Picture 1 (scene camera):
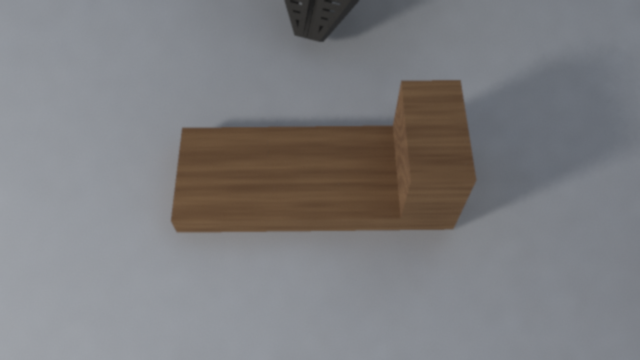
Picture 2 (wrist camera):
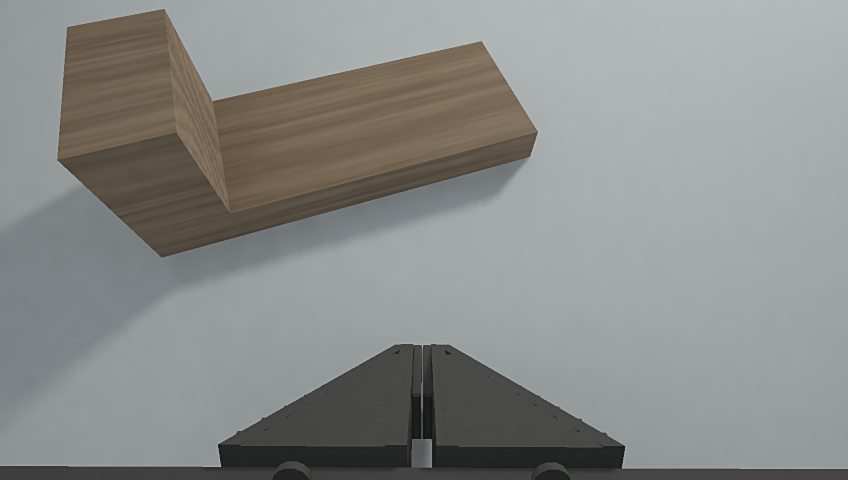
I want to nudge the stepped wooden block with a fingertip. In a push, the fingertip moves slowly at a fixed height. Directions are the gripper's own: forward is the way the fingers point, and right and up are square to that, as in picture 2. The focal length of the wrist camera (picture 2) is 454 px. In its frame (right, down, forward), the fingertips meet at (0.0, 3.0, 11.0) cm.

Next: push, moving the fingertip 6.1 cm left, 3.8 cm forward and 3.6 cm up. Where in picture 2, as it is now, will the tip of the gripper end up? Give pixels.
(220, 187)

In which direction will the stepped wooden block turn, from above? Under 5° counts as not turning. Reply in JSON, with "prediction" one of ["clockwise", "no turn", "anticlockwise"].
{"prediction": "clockwise"}
